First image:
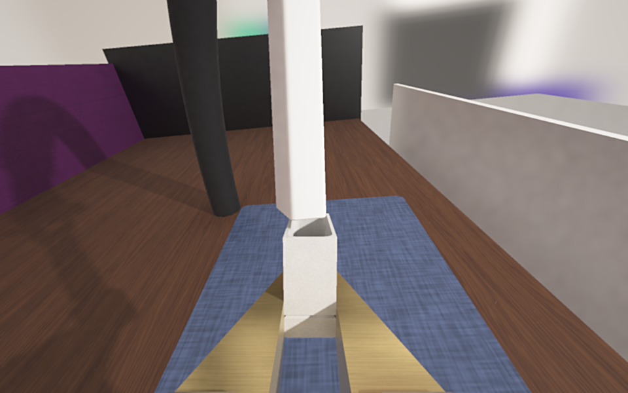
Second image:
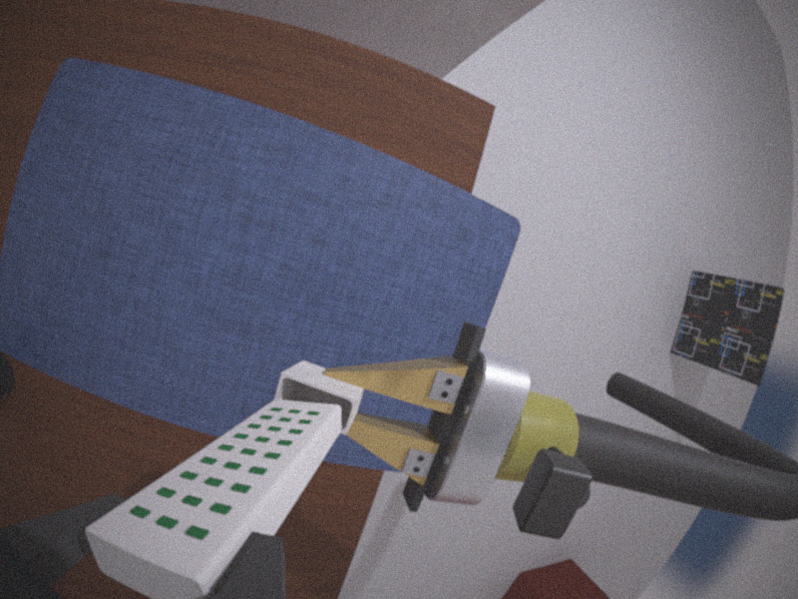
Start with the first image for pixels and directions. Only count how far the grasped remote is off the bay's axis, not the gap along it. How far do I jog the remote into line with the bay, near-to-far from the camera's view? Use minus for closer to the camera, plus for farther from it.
-1 mm

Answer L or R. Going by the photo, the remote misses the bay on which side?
L

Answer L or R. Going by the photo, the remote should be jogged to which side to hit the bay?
R

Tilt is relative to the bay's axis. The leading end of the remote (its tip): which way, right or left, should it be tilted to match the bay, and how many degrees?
Left, 2°

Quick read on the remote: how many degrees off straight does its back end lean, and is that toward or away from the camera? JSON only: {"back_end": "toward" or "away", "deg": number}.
{"back_end": "away", "deg": 2}
